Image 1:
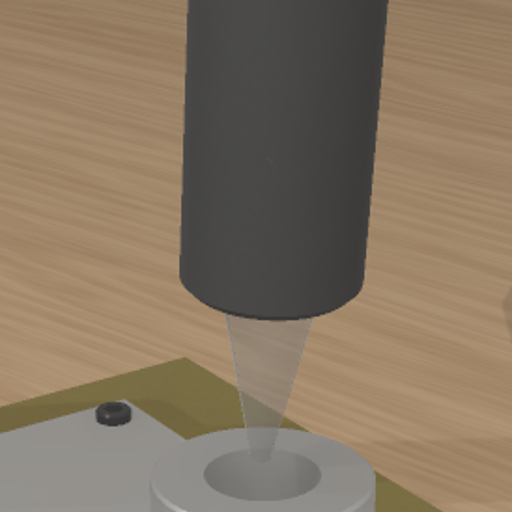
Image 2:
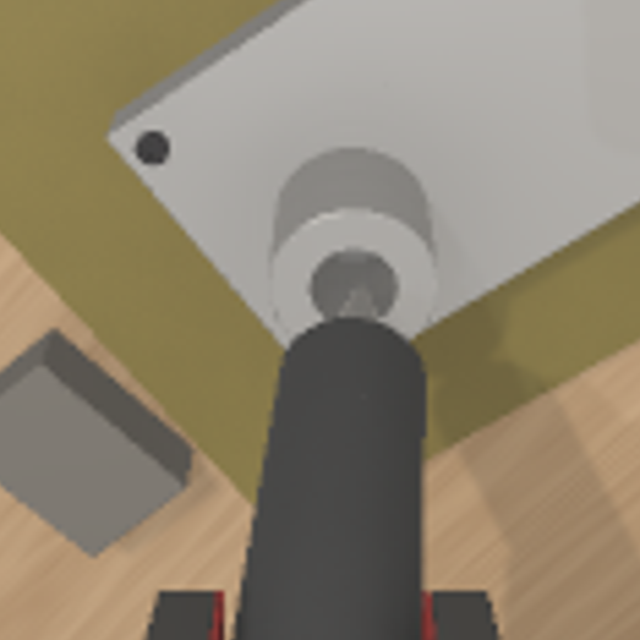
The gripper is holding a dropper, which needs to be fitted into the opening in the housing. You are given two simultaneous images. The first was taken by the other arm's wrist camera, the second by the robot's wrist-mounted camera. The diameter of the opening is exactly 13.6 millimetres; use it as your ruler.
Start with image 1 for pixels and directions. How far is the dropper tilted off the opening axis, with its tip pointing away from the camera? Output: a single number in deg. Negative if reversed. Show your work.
Tip at (260,457)
50 mm back along its center line: (285,35)
If it were straight, that would be at (266,26)
The difference has a component of 7.8 px toward the camera
At about 2.44 px/mm, that's 7.8 / 2.44 = 3.2 mm
Its tail end leans asin(3.2 / 50) = 4° that way, so its tip points away from the camera
=> 4
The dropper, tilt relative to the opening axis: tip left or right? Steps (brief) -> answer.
Tip at (260,457)
50 mm back along its center line: (285,35)
If it were straight, that would be at (266,26)
The difference has a component of 19.4 px right
At about 9.75 px/mm, that's 19.4 / 9.75 = 2.0 mm
Its tail end leans asin(2.0 / 50) = 2° that way, so its tip points left
=> Left
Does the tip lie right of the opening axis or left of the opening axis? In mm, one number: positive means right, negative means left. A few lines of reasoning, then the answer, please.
Tip at (260,457), opening at (262,474)
Gap along the axis ≈ 1.6 mm
Pushed straight in, it lands at (260,470)
Its miss has a component of 2.2 px left
Scale that way ≈ 8.62 px/mm
Offset = 2.2 / 8.62 = 0.3 mm
=> -0.3
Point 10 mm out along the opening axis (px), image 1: (263,395)
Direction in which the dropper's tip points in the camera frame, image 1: [-0.01, 0.84, 0.54]
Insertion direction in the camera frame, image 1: [0.03, 0.87, 0.48]
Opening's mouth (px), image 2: (354,288)
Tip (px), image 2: (361,292)
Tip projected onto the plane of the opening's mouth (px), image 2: (360,287)
